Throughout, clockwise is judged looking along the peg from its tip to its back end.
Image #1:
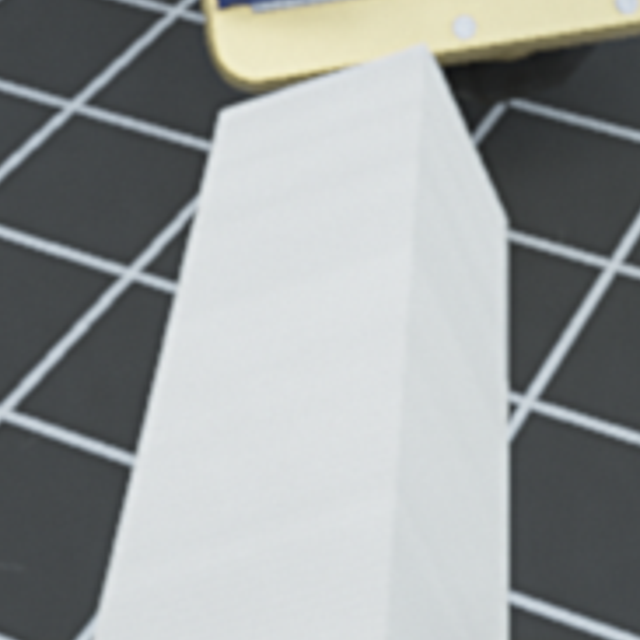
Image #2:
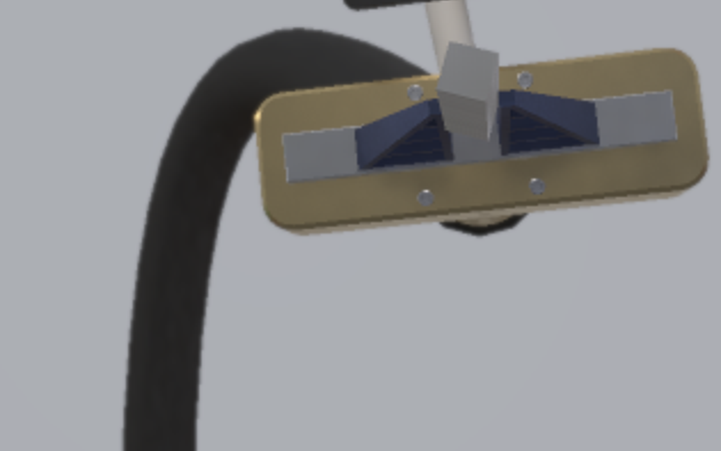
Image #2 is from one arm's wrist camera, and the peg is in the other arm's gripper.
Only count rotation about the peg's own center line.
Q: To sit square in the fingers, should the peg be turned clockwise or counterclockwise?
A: counterclockwise

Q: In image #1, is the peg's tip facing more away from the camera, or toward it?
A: away
